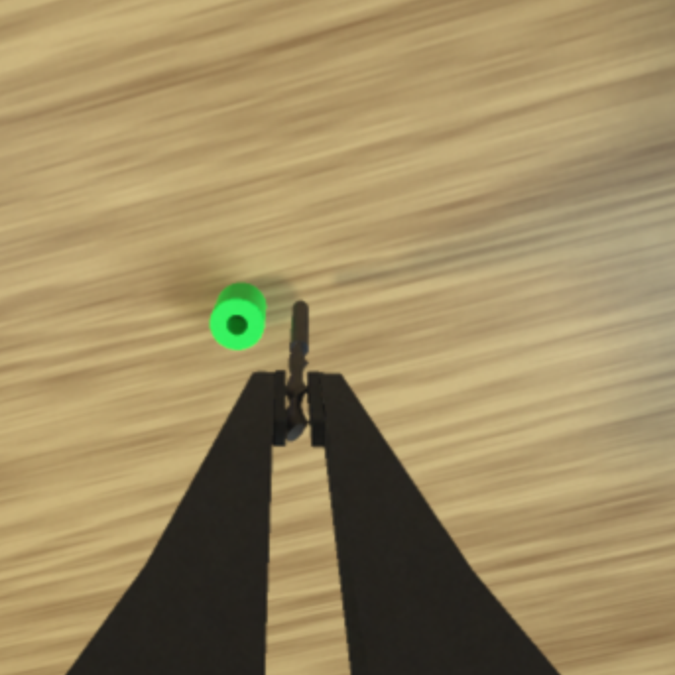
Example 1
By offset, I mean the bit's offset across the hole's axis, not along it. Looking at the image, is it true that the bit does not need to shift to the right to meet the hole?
Yes
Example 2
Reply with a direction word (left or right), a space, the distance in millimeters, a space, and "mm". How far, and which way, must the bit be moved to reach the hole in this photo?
left 18.9 mm
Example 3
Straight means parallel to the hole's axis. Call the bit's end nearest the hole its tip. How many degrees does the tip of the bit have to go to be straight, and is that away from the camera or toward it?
4°, away from the camera
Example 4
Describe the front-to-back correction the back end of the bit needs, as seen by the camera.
Leaning toward the camera
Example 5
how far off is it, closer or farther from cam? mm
closer, 8.7 mm
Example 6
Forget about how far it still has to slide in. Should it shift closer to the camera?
No
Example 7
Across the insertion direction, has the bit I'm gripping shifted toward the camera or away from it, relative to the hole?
It has shifted toward the camera.
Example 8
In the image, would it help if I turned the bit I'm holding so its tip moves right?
No
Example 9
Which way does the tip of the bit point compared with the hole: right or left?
Right
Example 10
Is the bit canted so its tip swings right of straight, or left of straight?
Right
